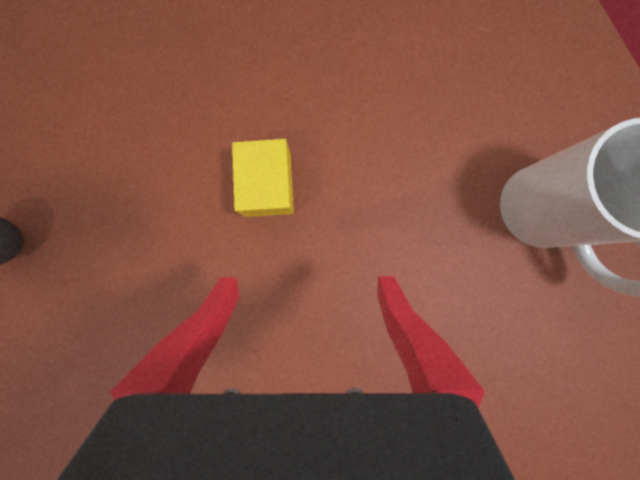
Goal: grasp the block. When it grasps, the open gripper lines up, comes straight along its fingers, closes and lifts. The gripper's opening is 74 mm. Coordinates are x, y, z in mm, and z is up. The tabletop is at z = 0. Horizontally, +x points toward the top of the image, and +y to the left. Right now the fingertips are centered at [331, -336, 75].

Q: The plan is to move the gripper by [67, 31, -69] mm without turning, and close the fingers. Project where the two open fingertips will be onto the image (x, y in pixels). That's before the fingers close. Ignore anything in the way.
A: [227, 194] and [320, 193]

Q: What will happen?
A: It's held firmly, and lifts cleanly.

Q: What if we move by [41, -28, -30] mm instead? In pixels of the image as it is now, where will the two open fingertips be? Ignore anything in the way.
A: [296, 219] and [411, 217]
